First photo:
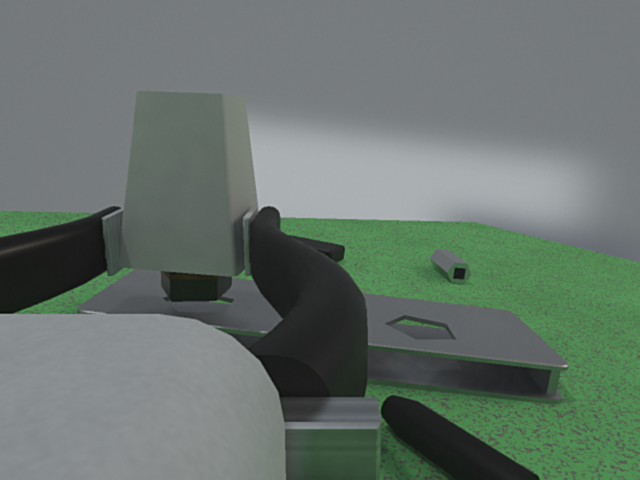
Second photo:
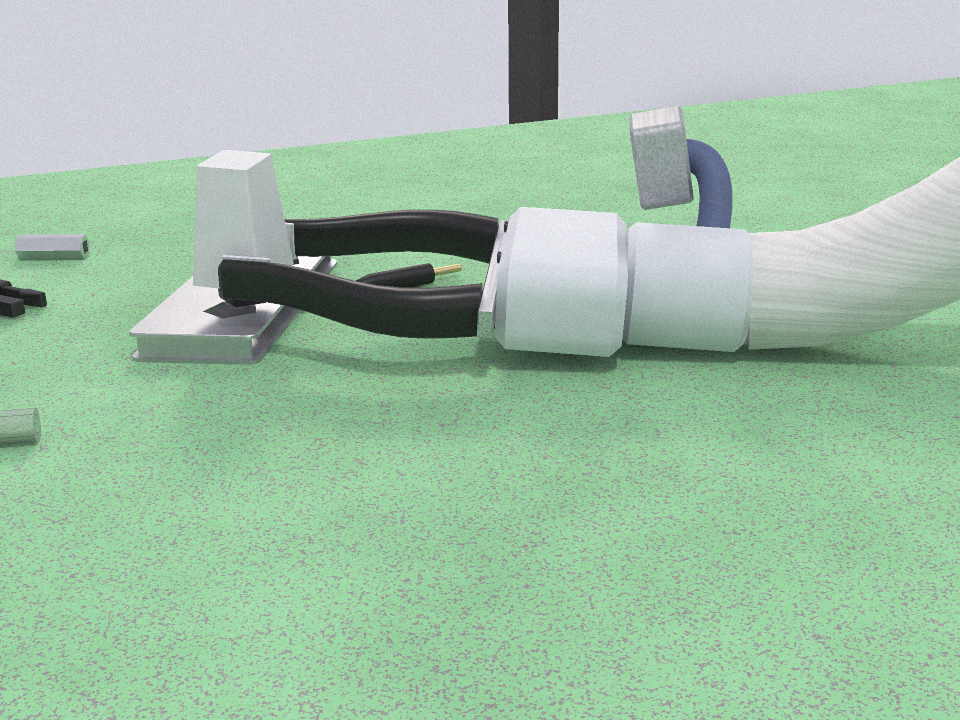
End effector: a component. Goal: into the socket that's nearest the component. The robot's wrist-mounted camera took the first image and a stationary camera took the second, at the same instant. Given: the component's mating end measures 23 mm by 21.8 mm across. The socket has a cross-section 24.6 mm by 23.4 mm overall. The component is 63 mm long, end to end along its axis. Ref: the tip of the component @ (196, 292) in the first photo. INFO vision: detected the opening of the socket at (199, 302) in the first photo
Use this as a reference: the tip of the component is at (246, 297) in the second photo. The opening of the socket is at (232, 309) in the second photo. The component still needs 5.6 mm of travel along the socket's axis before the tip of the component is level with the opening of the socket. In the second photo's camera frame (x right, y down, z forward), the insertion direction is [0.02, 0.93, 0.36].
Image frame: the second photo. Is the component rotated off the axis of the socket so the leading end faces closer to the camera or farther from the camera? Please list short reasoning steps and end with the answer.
Leading end at (246, 297)
50 mm back along its center line: (237, 188)
If it were straight, that would be at (235, 186)
The difference has a component of 2.2 px closer to the camera
At about 0.49 px/mm, that's 2.2 / 0.49 = 4.5 mm
Its back end leans asin(4.5 / 50) = 5° that way, so its leading end points farther from the camera
Answer: farther

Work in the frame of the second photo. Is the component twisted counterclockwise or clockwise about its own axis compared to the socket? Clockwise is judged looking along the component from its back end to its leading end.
clockwise

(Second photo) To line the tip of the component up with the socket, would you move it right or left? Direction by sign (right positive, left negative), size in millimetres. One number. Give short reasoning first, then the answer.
Leading end at (246, 297), socket at (232, 309)
Gap along the axis ≈ 5.6 mm
Pushed straight in, it lands at (247, 309)
Its miss has a component of 15.3 px right
Scale that way ≈ 2.29 px/mm
Offset = 15.3 / 2.29 = 6.7 mm
Answer: -6.7

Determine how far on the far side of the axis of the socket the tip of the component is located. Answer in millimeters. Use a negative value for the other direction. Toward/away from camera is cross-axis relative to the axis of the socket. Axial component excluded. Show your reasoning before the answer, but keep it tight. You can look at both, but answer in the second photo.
The second photo: leading end at (246, 297), socket at (232, 309)
The first photo: leading end at (196, 292), socket at (199, 302)
Let g be the gap along the axis, d the offset away from the second photo's camera, and s the offset to the right in the second photo
s ≈ 6.7 mm
In the second photo it looks 4.7 mm out along the axis: 0.95 g + 0.31 d = 4.7
In the first photo it looks -1.5 mm across the axis (right is positive): 0.99 d + 0.12 s = -1.5
Solving: g = 5.7 mm, d = -2.3 mm
Answer: -2.3
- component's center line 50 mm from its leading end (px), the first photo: (194, 136)
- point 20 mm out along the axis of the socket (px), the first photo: (204, 245)
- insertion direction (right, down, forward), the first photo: [-0.12, 0.98, 0.17]
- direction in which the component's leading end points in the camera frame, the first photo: [-0.04, 0.98, 0.21]
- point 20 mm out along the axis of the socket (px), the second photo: (227, 265)
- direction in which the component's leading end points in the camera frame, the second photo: [-0.01, 0.90, 0.44]
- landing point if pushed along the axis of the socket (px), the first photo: (194, 308)
